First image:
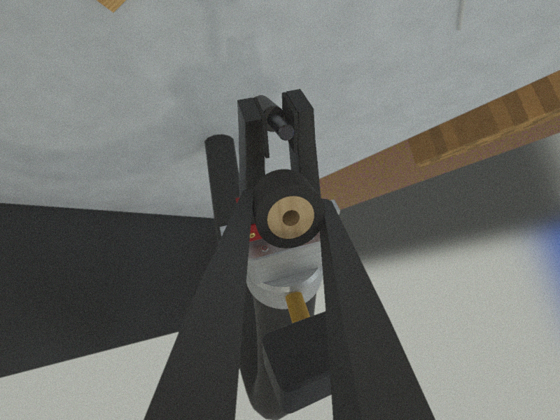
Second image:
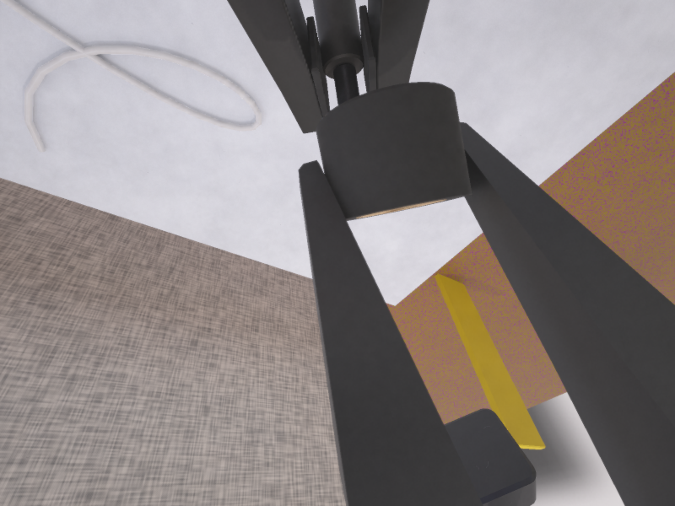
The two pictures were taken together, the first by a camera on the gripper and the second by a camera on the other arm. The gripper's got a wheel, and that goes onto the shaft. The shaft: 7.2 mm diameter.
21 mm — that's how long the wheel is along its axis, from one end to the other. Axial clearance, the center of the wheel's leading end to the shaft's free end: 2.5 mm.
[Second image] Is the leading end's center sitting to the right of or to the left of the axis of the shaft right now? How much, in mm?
8.0 mm right
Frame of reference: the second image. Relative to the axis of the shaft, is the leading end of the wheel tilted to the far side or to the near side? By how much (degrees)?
5° to the near side
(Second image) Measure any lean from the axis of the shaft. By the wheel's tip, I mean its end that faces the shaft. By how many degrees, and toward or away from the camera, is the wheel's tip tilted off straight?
5 degrees, toward the camera.
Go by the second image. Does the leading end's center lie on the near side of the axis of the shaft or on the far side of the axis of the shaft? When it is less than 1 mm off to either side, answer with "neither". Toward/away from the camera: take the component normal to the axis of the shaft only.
near side
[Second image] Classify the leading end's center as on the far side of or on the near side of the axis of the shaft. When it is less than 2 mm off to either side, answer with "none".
near side
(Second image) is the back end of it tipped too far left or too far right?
right
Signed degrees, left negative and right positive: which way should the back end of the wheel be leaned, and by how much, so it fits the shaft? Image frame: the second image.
-2°
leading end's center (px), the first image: [281, 198]
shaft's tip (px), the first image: [286, 133]
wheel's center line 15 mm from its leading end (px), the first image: [288, 211]
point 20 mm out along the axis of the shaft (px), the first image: [300, 146]
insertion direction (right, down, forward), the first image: [-0.23, -0.49, 0.84]
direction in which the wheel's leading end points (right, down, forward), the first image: [-0.18, -0.43, 0.88]
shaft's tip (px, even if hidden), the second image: [356, 151]
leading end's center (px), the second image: [382, 114]
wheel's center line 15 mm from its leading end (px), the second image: [395, 181]
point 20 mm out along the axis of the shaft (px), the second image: [365, 213]
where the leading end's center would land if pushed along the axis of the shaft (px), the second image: [380, 103]
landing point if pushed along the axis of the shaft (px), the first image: [280, 195]
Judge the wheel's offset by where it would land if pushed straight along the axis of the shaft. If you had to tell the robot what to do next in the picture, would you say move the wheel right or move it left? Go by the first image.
I'd say move it right.
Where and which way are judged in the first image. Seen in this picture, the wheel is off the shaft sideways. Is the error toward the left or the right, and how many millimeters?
Toward the left, 2.8 mm
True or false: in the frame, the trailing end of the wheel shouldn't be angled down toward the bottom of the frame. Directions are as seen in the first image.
False
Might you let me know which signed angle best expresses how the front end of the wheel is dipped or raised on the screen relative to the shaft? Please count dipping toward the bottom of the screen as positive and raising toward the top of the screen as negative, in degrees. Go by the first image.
+4°
